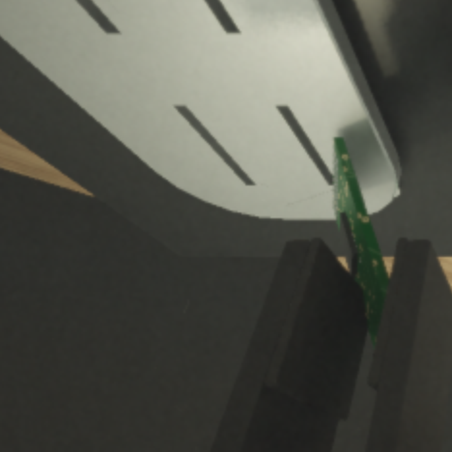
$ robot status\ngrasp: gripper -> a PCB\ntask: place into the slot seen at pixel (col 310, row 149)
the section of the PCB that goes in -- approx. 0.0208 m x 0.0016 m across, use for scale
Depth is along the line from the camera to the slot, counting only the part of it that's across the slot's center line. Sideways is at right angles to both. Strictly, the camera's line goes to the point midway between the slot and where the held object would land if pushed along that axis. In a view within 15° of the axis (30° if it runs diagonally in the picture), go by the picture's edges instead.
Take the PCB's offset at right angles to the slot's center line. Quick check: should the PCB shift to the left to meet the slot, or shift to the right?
It should shift to the left.
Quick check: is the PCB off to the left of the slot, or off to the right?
It's off to the right.
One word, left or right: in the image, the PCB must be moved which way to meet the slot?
left
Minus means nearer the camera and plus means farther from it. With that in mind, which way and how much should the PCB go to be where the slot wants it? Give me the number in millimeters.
-3 mm
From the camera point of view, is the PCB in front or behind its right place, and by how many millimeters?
Behind, 3 mm
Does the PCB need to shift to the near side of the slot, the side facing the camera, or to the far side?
near
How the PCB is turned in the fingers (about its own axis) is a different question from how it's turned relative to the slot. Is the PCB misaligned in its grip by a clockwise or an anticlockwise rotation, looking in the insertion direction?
Clockwise
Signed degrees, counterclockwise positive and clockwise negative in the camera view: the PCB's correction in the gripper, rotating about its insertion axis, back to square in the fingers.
23°
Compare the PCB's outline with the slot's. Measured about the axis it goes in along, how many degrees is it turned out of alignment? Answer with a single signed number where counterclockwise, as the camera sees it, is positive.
-22 degrees
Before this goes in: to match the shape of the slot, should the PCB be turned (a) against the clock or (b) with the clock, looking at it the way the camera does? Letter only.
a
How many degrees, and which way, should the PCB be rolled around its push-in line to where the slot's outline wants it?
22° counterclockwise.
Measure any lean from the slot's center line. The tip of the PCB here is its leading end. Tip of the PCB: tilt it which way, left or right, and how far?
24° to the right
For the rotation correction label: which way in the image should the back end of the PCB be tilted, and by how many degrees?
Left, 24°
